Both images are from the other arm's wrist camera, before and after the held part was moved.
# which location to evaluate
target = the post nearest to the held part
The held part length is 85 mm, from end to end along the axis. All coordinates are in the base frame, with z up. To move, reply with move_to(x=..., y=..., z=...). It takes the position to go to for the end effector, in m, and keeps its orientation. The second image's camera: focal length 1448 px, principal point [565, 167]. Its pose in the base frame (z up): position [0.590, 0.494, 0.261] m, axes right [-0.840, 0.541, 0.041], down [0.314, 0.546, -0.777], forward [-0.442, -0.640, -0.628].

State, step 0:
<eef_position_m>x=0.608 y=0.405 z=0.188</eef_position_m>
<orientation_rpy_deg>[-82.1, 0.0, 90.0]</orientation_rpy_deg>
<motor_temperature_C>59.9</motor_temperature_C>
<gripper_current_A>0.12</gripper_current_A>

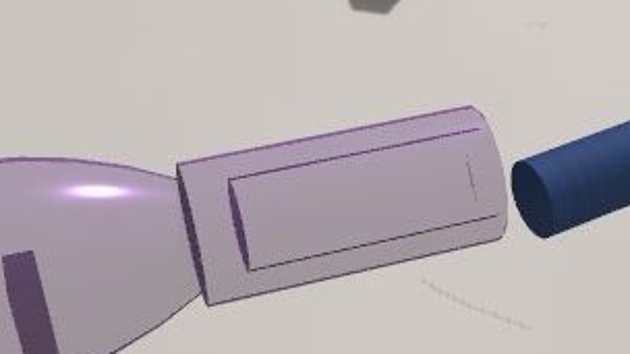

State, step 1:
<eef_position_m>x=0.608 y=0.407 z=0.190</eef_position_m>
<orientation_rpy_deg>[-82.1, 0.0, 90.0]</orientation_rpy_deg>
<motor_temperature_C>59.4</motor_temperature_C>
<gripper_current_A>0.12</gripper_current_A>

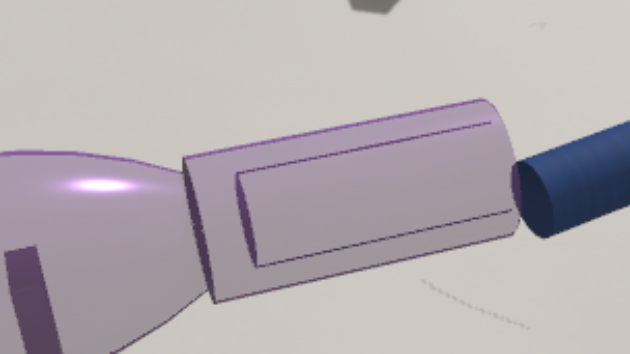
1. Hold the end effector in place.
move_to(x=0.608, y=0.407, z=0.190)

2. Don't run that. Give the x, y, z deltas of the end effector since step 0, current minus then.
x=0.000 y=0.002 z=0.002
